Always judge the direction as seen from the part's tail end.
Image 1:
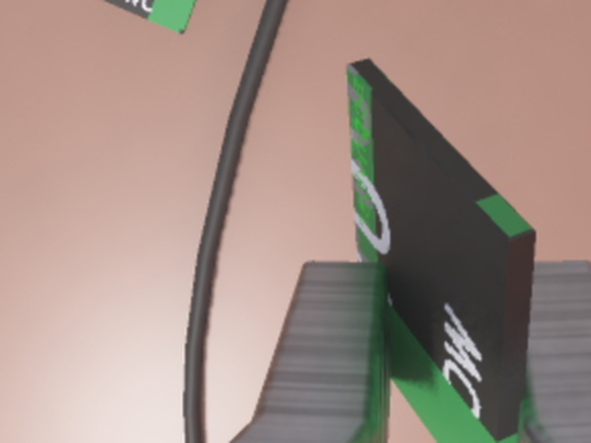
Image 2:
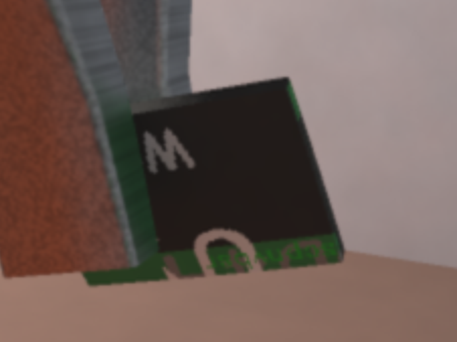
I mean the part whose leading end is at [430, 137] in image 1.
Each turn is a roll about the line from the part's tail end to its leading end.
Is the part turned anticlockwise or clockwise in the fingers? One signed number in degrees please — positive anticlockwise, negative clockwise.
-28.8
